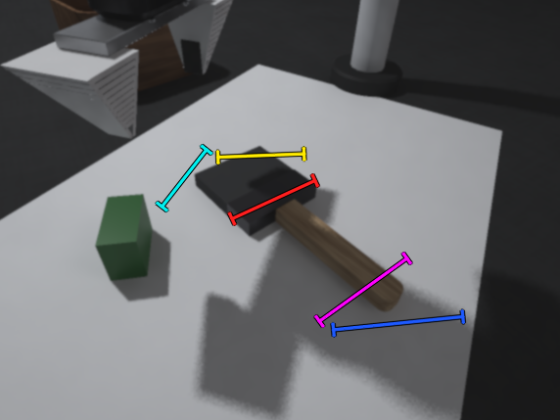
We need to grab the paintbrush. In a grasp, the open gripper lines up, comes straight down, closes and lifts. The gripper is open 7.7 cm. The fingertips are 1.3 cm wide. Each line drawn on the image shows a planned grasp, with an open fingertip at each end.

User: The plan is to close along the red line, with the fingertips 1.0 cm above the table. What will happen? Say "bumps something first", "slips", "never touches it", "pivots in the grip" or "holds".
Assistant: holds
